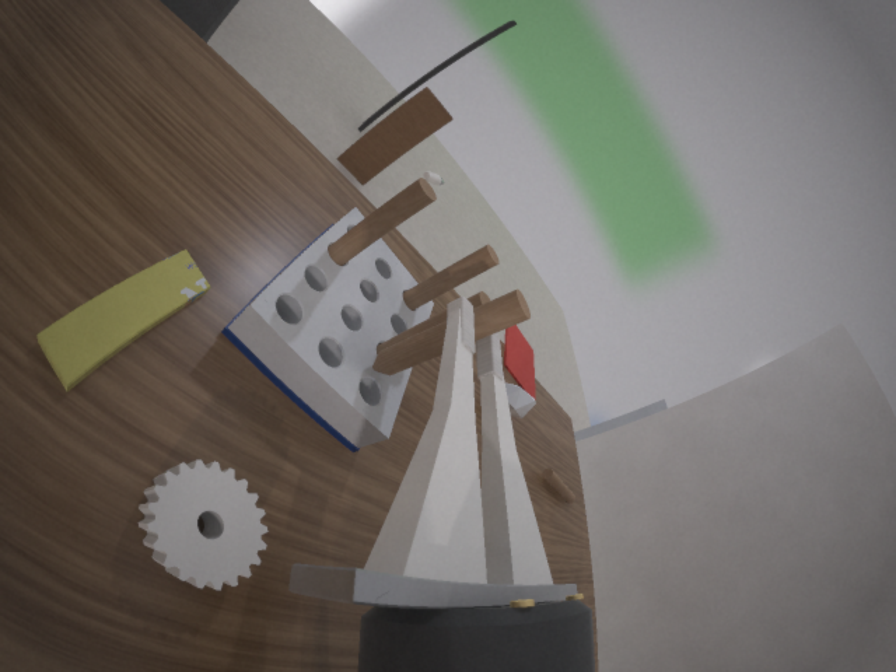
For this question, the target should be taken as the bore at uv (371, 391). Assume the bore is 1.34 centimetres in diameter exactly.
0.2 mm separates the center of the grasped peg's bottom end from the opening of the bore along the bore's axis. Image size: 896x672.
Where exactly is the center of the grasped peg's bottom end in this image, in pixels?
(374, 367)
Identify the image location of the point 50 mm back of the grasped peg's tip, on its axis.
(466, 328)
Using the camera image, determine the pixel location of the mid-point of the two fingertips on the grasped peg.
(474, 319)
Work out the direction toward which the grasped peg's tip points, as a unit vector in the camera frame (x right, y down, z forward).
[-0.83, 0.36, 0.42]
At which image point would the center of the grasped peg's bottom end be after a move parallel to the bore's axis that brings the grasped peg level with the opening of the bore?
(374, 367)
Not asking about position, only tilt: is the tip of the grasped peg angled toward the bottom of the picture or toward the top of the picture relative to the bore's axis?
up
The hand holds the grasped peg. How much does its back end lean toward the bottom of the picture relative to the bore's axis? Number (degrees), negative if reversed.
2.1
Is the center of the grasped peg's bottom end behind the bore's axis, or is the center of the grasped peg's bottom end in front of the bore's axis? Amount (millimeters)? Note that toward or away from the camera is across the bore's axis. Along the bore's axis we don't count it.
behind, 9.1 mm
